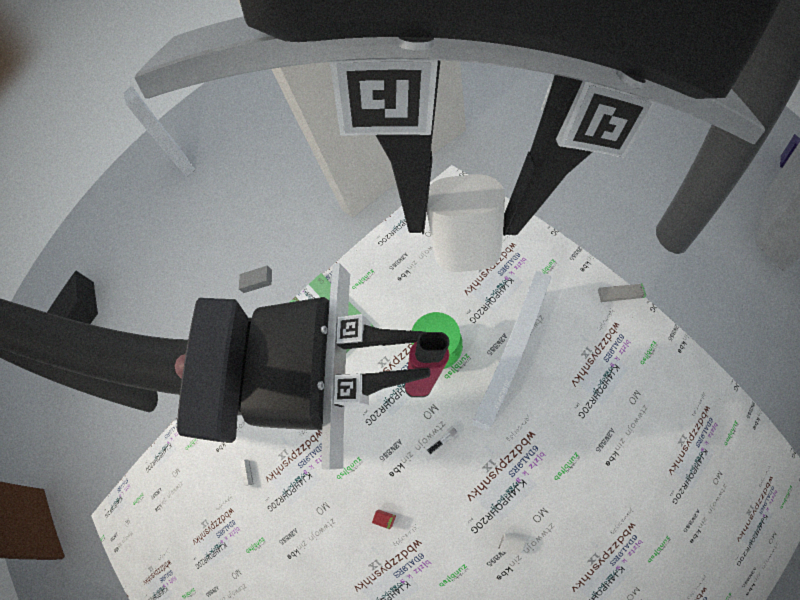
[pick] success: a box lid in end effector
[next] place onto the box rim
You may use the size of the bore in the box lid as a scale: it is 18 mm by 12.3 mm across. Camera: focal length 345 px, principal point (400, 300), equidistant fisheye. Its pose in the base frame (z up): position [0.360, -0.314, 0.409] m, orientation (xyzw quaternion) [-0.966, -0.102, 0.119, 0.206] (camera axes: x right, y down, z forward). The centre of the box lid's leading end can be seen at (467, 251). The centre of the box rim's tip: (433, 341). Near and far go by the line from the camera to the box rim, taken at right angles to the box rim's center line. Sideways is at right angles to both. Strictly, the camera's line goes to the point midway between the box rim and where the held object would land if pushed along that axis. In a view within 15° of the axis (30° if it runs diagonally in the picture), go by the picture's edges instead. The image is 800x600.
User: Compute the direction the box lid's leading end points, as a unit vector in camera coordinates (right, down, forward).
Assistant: [0.19, 0.51, 0.84]

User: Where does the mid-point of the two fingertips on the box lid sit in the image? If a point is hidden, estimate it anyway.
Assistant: (463, 227)

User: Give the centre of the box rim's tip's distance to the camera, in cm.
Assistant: 17.3 cm

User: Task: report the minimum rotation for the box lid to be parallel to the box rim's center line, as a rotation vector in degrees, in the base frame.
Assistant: [3, 12, -1]

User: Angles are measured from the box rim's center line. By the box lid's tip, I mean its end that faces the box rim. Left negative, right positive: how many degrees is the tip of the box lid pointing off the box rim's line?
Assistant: 13°

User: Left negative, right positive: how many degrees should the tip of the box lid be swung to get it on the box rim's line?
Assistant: -13°

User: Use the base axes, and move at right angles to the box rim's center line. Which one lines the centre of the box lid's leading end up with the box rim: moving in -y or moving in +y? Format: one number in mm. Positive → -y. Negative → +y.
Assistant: 8

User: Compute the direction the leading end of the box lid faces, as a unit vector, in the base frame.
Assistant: [0.02, -0.09, -1.00]

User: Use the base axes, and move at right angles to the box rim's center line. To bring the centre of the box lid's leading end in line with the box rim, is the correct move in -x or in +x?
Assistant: -x

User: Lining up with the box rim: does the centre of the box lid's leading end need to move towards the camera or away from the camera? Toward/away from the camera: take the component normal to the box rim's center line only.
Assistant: Towards

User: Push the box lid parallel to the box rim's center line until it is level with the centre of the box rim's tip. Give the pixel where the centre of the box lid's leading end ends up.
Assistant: (441, 328)

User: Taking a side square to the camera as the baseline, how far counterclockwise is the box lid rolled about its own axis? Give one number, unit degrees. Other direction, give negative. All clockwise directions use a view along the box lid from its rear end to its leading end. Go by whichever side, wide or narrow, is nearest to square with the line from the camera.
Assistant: 5

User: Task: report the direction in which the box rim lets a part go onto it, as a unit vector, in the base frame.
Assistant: [-0.19, -0.04, -0.98]

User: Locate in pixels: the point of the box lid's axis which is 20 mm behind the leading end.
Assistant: (465, 206)

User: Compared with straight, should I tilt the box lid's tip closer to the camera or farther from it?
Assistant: Farther from the camera.

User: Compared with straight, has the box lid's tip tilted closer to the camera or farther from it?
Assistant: Closer to the camera.

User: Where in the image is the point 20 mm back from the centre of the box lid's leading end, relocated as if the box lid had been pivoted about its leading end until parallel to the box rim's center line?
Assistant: (480, 212)
